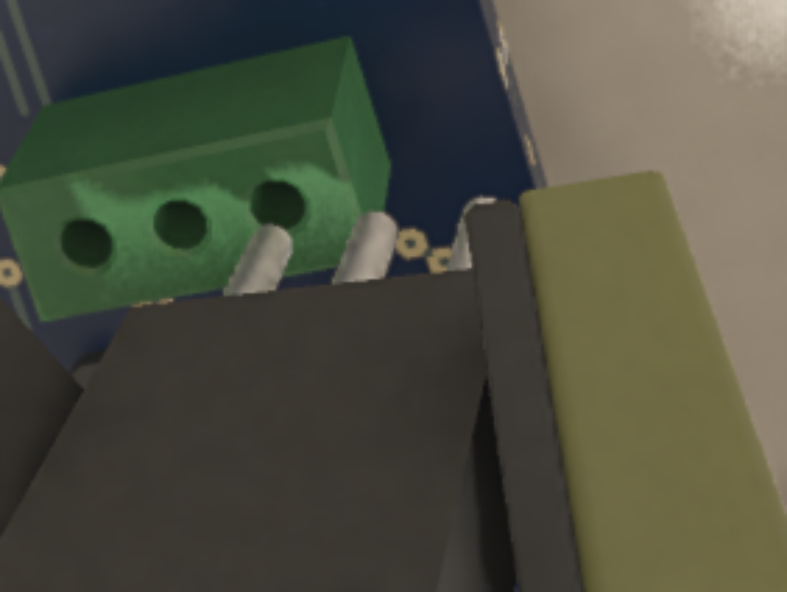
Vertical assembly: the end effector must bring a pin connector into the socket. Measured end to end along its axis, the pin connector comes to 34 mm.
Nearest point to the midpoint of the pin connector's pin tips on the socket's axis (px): x=164, y=267
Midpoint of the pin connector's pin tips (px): x=376, y=230
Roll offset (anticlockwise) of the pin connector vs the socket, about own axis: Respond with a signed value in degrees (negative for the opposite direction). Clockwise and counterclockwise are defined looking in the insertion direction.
-2
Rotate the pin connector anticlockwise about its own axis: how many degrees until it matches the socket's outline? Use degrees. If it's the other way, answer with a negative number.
+2
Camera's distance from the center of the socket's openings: 10.4 cm
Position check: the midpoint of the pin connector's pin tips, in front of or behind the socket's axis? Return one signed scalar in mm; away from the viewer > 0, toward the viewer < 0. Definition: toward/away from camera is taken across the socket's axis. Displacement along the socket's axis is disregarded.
-5.0
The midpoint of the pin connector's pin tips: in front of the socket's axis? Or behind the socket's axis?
In front
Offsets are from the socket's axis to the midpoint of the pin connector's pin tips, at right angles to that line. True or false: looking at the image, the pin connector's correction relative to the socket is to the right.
False
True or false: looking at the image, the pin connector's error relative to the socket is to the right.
True
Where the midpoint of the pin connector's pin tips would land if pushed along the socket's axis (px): x=382, y=190
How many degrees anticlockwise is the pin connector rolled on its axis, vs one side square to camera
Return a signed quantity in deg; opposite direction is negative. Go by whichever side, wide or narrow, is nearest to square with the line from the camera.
+32
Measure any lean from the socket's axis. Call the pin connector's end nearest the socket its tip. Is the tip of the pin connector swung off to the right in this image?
Yes.
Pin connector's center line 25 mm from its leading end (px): x=261, y=543
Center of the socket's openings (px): x=179, y=227
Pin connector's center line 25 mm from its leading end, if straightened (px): x=327, y=539
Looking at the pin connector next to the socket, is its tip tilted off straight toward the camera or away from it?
Its tip is tilted off toward the camera.
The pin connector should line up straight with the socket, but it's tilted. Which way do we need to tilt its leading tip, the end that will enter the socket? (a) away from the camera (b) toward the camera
a
